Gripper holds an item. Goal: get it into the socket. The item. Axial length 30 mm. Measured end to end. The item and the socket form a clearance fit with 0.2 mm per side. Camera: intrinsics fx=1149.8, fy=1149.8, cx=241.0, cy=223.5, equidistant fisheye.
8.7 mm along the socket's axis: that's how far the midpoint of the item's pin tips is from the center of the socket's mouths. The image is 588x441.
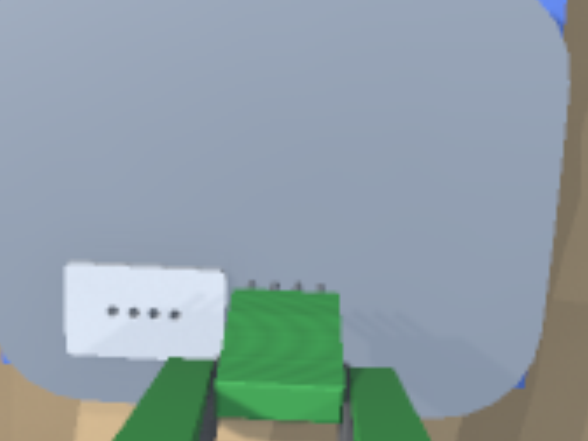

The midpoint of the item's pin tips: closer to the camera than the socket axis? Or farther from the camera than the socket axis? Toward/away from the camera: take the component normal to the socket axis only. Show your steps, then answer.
Leading end at [286, 285], socket at [144, 313]
Gap along the axis ≈ 8.7 mm
Pushed straight in, it lands at [287, 260]
Its miss has a component of 81.8 px closer to the camera
Scale that way ≈ 7.84 px/mm
Offset = 81.8 / 7.84 = 10.4 mm
=> Closer
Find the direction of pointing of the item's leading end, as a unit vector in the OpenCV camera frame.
[0.06, -0.29, 0.96]
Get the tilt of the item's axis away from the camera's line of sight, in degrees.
20°
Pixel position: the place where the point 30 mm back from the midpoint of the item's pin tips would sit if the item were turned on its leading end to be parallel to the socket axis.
[281, 404]
